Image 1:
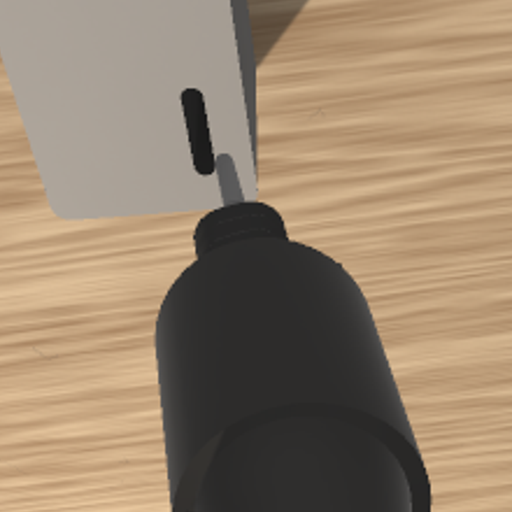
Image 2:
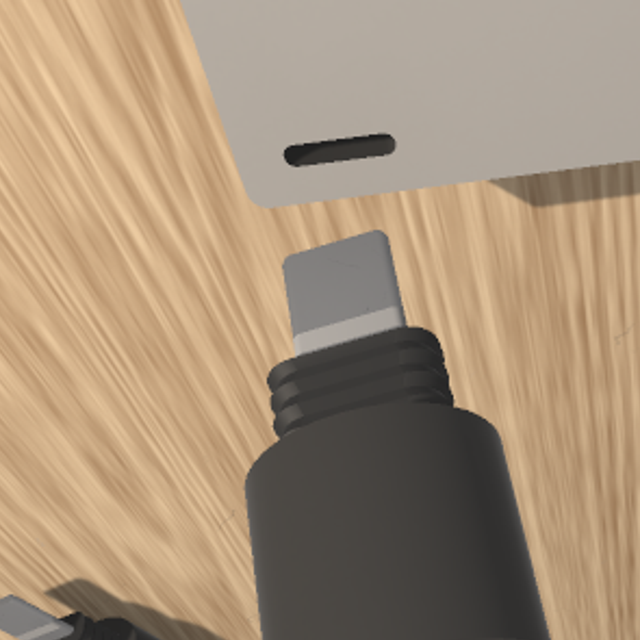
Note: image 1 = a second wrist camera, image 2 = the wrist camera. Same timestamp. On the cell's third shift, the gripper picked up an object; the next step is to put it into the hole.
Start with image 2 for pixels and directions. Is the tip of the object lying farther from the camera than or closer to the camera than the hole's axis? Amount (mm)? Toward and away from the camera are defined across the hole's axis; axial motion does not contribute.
5 mm farther

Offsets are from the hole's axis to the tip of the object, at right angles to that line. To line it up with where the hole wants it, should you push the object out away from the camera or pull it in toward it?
Pull in

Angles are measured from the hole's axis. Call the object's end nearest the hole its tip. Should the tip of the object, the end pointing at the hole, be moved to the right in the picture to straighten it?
Yes

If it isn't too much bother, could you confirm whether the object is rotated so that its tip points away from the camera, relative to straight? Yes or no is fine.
No

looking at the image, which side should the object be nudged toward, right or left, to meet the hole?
right

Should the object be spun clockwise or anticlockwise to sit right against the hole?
clockwise
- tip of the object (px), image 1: (234, 196)
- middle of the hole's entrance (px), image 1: (198, 133)
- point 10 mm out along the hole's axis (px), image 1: (196, 177)
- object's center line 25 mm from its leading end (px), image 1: (259, 308)
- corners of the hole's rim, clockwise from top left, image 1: (178, 89), (201, 87), (217, 173), (195, 175)
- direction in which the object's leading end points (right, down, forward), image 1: [-0.22, -0.64, 0.73]
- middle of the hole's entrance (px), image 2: (339, 150)
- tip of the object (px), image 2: (334, 249)
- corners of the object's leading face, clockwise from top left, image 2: (282, 257), (381, 228), (386, 241), (289, 269)
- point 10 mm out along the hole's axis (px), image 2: (340, 202)
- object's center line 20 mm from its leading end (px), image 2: (358, 382)
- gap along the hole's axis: 12 mm
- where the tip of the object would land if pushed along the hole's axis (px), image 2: (334, 184)
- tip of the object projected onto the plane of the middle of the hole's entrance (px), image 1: (234, 141)
